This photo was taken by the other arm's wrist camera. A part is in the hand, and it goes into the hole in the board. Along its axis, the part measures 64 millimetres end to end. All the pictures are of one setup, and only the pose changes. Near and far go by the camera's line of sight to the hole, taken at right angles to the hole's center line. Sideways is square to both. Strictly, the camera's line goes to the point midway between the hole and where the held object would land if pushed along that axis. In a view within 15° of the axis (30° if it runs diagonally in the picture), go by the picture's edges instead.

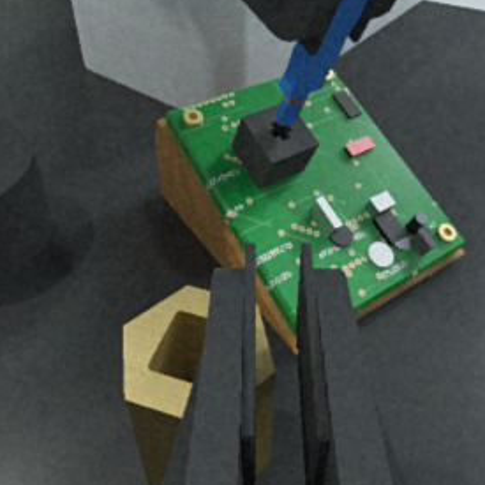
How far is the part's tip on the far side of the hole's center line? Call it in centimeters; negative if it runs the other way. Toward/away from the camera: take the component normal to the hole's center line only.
+0.16
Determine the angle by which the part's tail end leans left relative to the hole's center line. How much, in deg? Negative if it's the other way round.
0
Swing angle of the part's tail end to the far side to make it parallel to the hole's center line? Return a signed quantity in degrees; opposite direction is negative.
0
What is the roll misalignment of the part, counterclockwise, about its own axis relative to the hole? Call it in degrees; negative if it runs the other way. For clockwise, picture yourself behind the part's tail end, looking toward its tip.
0
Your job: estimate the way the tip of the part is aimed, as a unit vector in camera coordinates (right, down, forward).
[-0.24, 0.50, 0.83]

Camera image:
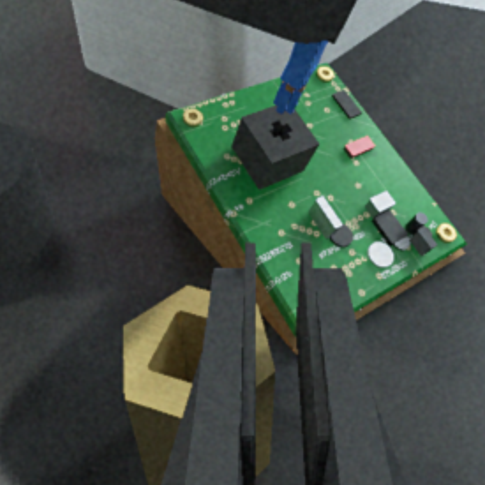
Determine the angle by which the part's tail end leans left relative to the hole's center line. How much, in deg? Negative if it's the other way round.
0
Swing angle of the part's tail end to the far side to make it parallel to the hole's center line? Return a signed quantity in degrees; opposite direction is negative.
0
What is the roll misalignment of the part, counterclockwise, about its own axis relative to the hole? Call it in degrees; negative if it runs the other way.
+28
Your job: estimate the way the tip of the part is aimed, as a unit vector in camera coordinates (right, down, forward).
[-0.24, 0.50, 0.83]

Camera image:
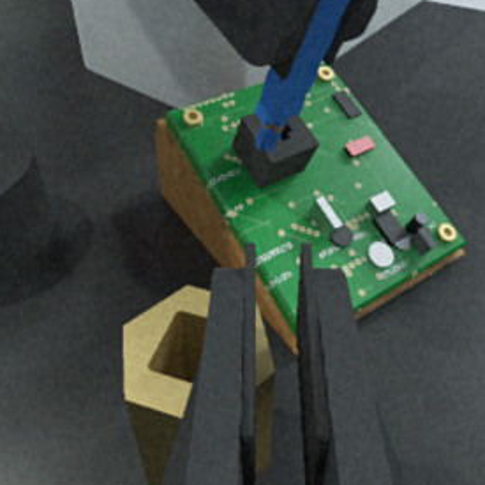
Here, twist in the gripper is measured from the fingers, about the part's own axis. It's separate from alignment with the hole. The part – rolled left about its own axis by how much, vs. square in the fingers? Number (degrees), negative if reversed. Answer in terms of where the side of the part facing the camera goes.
0
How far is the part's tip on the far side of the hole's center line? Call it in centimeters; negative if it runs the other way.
-0.72
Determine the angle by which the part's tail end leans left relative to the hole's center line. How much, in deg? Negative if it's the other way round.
+2
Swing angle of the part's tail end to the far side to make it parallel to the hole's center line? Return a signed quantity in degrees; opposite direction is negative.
-1
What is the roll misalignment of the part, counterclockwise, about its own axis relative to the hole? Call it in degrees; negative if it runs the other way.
0
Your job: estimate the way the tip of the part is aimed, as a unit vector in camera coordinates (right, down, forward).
[-0.22, 0.53, 0.82]

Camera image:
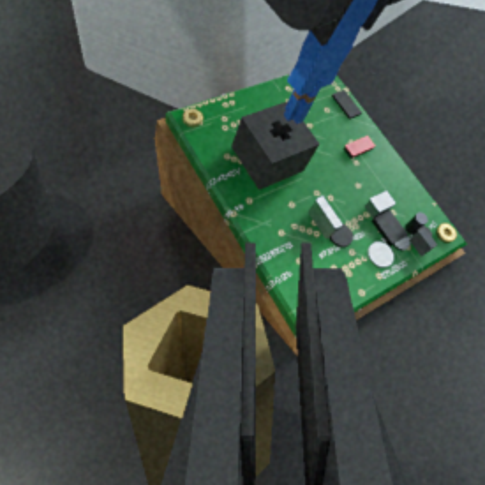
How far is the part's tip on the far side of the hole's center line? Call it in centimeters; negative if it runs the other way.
-0.11
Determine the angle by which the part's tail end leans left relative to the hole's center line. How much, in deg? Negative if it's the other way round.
0
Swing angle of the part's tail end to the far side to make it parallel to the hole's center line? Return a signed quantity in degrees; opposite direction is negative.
0
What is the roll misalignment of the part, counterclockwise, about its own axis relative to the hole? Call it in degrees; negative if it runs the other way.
+2
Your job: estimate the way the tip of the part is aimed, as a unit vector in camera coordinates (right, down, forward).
[-0.24, 0.50, 0.83]

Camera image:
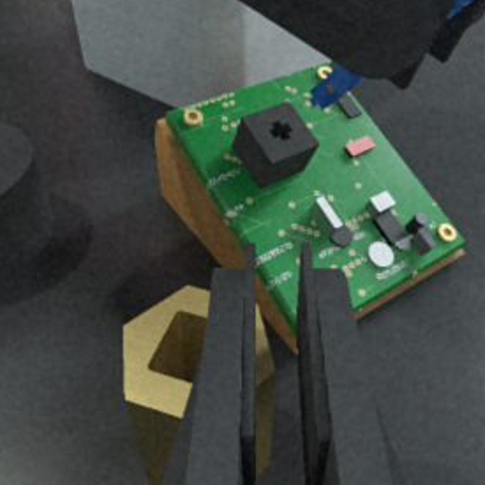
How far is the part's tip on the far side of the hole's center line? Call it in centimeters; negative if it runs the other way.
-0.30
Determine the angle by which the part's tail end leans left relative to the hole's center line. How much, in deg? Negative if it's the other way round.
-15
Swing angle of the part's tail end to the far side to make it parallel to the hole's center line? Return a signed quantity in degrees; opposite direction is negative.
+10
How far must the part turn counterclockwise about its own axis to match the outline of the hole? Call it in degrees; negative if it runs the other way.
-11
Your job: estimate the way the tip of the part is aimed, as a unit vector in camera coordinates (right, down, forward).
[-0.39, 0.24, 0.89]
